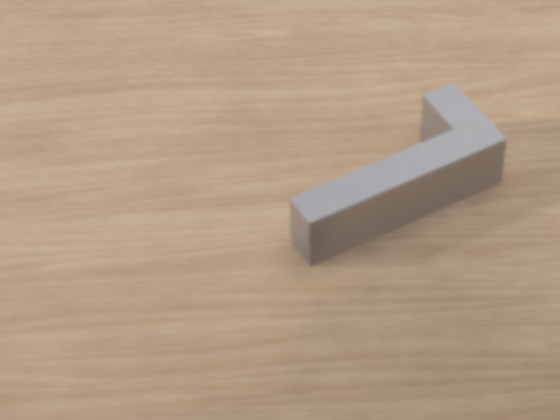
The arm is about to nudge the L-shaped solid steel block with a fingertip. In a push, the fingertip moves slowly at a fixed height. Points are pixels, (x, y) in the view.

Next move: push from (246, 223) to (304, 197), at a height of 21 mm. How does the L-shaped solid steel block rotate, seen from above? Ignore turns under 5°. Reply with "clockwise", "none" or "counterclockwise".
none
